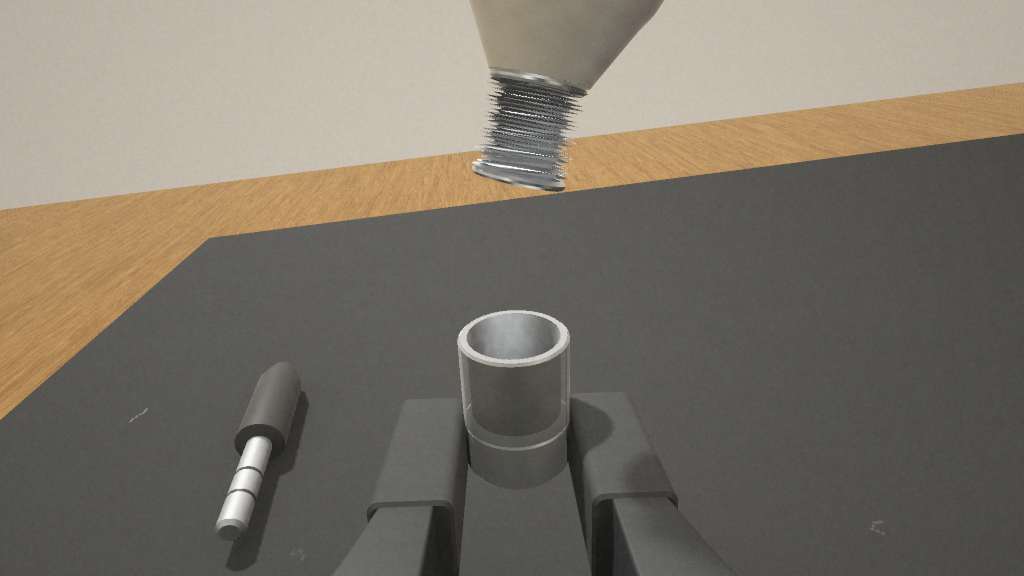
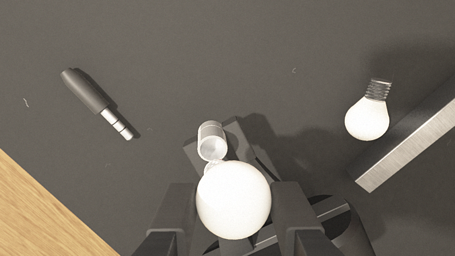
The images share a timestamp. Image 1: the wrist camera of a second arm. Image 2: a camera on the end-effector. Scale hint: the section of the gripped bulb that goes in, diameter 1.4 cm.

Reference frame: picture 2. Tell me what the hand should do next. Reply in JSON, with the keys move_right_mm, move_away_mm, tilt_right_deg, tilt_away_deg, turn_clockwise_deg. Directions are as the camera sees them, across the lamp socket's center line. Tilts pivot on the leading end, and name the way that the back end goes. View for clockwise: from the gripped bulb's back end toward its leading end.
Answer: {"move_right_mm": -1.4, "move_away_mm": 0.7, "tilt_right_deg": -10, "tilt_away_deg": 13, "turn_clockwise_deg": 0}
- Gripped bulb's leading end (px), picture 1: (518, 181)
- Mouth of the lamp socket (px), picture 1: (513, 334)
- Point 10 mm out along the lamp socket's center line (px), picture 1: (511, 276)
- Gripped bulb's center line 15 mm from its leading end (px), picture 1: (540, 71)
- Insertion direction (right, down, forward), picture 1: [0.04, 0.91, 0.41]
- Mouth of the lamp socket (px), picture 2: (212, 149)
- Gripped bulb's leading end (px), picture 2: (217, 171)
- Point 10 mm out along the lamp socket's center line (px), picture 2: (213, 158)
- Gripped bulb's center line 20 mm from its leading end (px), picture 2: (226, 187)
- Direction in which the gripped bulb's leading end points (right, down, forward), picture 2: [-0.24, -0.16, 0.96]
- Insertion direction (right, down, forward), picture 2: [-0.09, -0.39, 0.91]
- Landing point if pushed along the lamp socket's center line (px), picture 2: (214, 148)
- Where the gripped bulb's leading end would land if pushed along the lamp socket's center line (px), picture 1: (523, 333)
